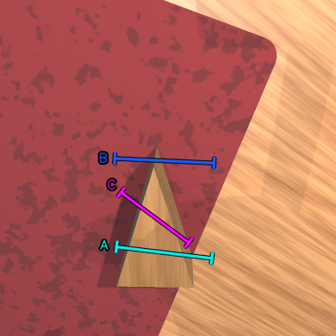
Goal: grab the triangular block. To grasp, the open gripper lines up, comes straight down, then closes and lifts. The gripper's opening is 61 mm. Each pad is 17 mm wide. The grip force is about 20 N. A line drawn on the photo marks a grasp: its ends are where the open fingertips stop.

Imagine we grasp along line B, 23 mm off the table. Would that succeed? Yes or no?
Yes
